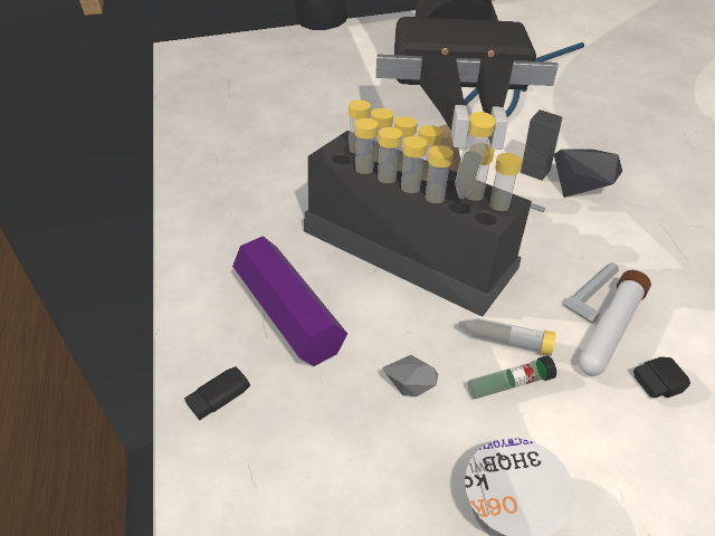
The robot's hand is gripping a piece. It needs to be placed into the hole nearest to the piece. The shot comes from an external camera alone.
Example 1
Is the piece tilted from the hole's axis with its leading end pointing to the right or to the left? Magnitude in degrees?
Left, 4.2 degrees

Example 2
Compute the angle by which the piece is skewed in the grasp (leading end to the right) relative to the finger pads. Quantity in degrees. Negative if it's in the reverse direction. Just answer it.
-2.8

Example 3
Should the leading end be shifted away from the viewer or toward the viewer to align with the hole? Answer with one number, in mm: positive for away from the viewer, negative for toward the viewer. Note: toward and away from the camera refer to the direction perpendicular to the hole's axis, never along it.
-3.7

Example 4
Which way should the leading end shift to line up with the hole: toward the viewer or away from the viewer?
Toward

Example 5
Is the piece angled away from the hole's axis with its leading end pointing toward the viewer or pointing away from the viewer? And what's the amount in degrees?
Away, 7.5 degrees

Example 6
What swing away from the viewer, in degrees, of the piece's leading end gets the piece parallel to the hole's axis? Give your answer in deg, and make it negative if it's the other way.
-7.5
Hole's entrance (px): [460, 207]
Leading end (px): [461, 197]
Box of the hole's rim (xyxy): [449, 201, 470, 213]
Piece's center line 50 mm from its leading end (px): [476, 141]
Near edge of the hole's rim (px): [459, 213]
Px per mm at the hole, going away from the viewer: 0.8
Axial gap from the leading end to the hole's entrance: 5.4 mm
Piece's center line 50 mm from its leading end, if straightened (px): [471, 134]
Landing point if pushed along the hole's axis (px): [460, 204]
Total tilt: 8.6 degrees
